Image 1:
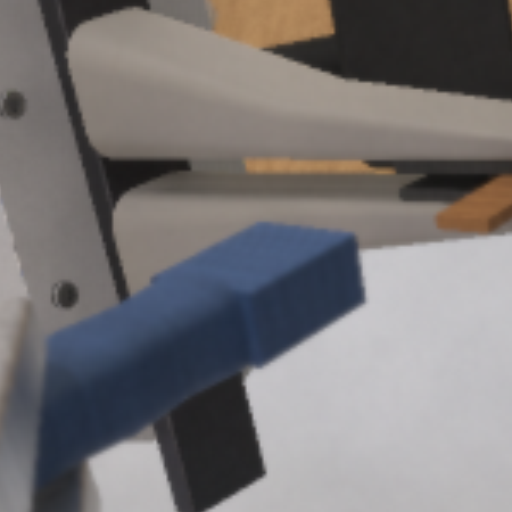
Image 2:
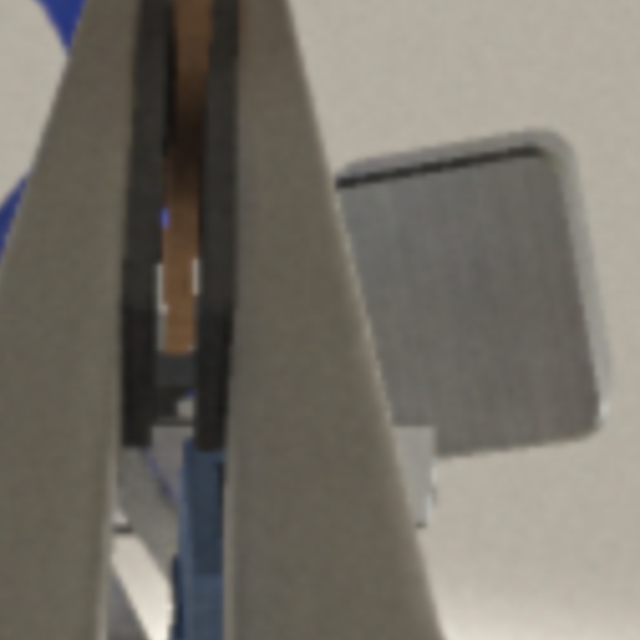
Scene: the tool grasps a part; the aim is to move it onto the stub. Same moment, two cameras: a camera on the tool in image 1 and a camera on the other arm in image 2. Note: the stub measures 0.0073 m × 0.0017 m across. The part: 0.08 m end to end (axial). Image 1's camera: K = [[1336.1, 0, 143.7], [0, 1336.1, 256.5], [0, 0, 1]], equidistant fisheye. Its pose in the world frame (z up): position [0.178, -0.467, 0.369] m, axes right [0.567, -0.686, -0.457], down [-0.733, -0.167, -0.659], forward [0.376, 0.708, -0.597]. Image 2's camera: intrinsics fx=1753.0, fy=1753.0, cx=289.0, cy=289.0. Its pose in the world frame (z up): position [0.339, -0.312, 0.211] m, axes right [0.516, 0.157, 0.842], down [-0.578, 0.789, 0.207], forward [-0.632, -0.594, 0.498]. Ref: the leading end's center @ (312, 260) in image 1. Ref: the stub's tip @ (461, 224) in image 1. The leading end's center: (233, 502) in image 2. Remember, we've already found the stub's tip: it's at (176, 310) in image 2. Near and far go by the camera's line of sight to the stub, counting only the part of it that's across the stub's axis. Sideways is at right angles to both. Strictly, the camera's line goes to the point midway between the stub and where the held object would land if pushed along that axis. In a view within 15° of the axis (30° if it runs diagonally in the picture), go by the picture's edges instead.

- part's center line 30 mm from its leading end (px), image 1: (93, 383)
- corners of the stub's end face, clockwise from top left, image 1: (434, 215), (487, 219), (488, 234), (436, 229)
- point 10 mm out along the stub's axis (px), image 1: (411, 255)
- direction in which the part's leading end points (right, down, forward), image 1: [0.71, -0.36, 0.61]
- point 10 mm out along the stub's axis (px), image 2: (172, 391)
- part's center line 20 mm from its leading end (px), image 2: (221, 617)
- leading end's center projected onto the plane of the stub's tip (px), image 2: (253, 312)
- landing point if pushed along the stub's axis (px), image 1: (453, 180)
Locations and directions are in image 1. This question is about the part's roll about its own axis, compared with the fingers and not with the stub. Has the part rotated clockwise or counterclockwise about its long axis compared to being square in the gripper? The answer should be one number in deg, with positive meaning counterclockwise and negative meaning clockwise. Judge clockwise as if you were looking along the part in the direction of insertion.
+2
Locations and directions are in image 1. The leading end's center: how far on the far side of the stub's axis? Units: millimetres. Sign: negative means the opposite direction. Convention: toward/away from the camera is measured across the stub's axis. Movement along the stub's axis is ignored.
-2.3
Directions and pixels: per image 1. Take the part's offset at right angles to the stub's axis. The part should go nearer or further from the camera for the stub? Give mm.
Further, 2.3 mm.
